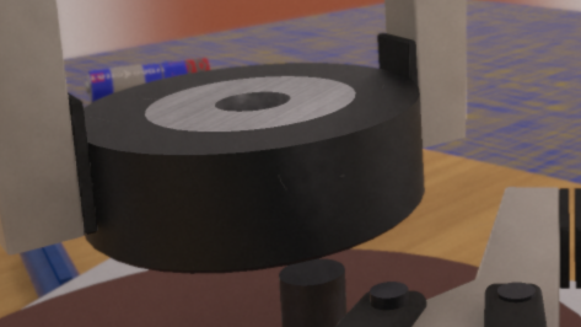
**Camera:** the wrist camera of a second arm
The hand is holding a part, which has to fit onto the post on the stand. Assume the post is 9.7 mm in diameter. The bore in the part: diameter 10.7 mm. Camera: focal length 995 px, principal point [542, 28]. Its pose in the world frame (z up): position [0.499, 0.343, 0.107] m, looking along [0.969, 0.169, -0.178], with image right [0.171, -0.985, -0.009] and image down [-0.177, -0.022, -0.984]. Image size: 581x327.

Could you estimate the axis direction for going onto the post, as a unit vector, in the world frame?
[0.00, 0.00, -1.00]

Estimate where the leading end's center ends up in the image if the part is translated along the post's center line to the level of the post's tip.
[265, 268]

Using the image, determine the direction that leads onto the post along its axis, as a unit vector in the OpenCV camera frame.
[0.01, 0.98, 0.18]

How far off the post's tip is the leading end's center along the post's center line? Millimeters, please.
10.1 mm

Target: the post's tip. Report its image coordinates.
[312, 271]

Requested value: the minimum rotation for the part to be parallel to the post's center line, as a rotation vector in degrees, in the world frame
[1, 1, 0]

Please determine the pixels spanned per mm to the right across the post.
6.9

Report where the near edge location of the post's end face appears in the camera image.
[313, 284]

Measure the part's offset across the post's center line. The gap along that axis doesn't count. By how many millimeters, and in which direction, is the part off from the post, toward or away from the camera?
3.2 mm away from the camera

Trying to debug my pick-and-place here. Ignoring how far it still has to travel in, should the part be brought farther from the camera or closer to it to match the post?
Closer

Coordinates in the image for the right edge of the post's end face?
[344, 267]

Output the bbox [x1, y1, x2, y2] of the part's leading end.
[84, 152, 424, 276]

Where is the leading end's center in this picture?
[261, 204]

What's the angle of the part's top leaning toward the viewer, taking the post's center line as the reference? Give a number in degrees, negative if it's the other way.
1

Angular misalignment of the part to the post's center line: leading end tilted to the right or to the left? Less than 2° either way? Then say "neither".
neither

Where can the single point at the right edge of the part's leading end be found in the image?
[423, 185]

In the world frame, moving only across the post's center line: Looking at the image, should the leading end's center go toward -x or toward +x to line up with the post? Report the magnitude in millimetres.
0.0 mm

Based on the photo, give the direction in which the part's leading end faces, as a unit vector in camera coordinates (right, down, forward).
[0.02, 0.98, 0.20]

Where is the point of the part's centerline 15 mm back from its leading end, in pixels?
[253, 107]

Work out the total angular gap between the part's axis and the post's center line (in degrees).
1°
